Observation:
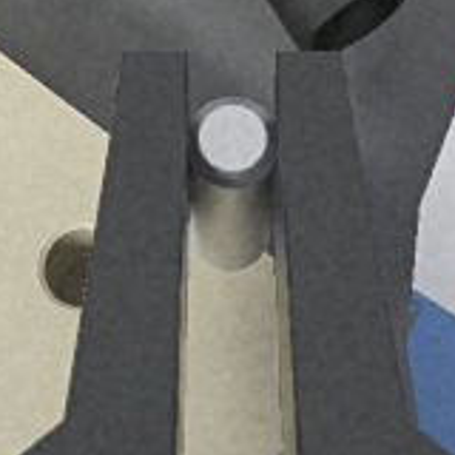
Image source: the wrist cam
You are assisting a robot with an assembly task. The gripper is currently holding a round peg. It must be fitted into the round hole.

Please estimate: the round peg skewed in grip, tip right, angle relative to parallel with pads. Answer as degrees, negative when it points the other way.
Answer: 0
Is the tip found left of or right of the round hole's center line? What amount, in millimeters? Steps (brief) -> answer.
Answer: Tip at (230, 234), round hole at (81, 265)
Gap along the axis ≈ 8.2 mm
Pushed straight in, it lands at (229, 253)
Its miss has a component of 148.0 px right
Scale that way ≈ 8.48 px/mm
Offset = 148.0 / 8.48 = 17.5 mm
So: Right, 17.5 mm
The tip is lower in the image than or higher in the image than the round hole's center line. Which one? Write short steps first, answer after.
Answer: Tip at (230, 234), round hole at (81, 265)
Gap along the axis ≈ 8.2 mm
Pushed straight in, it lands at (229, 253)
Its miss has a component of 12.9 px up in the image
Scale that way ≈ 8.77 px/mm
Offset = 12.9 / 8.77 = 1.5 mm
So: Higher
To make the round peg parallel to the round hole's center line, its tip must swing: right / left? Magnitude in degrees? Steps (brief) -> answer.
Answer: Tip at (230, 234)
30 mm back along its center line: (232, 150)
If it were straight, that would be at (234, 149)
The difference has a component of 1.9 px left
At about 10.67 px/mm, that's 1.9 / 10.67 = 0.2 mm
Its tail end leans asin(0.2 / 30) = 0° that way
So: 0 degrees
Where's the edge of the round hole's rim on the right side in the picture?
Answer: (118, 265)
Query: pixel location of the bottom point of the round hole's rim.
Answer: (78, 305)
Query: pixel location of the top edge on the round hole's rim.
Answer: (83, 227)
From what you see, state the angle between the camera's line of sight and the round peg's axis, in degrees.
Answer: 14 degrees
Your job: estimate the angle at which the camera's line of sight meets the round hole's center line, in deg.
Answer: 14 degrees
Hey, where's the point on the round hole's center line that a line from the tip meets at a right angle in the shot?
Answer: (75, 247)
